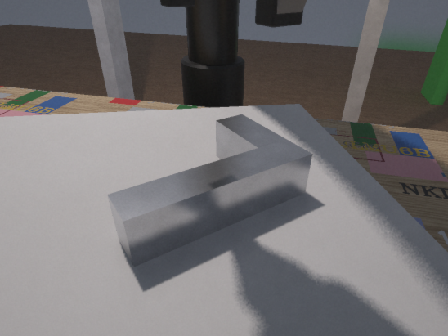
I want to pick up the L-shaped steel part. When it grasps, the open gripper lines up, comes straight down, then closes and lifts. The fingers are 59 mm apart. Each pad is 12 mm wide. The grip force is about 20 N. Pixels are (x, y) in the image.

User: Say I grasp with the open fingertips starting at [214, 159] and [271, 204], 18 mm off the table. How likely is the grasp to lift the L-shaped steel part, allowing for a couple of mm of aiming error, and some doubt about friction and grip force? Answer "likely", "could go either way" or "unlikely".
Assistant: likely
